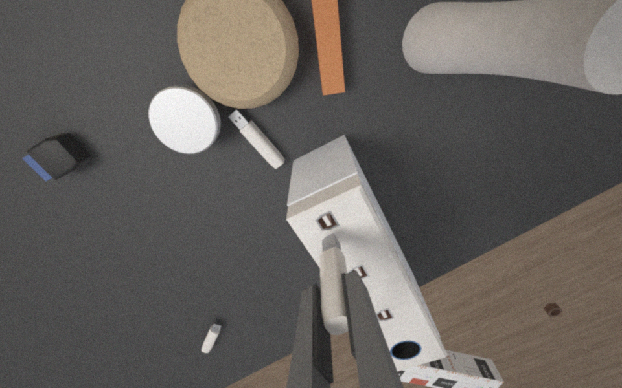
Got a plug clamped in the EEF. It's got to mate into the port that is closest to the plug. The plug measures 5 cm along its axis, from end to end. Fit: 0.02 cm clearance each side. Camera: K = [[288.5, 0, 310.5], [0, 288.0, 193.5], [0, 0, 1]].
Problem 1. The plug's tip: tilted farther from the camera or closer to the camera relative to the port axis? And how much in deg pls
0 deg

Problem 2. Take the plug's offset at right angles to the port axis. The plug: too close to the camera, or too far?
Too far

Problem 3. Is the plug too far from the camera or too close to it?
Too far from the camera, by 8.2 mm.

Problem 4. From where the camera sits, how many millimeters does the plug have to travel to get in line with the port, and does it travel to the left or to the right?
1.0 mm, to the left

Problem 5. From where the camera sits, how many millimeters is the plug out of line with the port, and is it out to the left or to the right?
1.0 mm, to the right

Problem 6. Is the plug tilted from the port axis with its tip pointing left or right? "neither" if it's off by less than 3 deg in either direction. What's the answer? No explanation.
neither
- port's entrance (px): [326, 221]
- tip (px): [330, 241]
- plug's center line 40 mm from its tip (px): [336, 304]
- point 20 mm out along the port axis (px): [329, 246]
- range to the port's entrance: 15.0 cm
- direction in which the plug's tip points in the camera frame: [0.00, -0.47, 0.88]
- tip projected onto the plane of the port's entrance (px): [329, 234]
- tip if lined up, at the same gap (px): [327, 228]
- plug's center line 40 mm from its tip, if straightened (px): [336, 304]
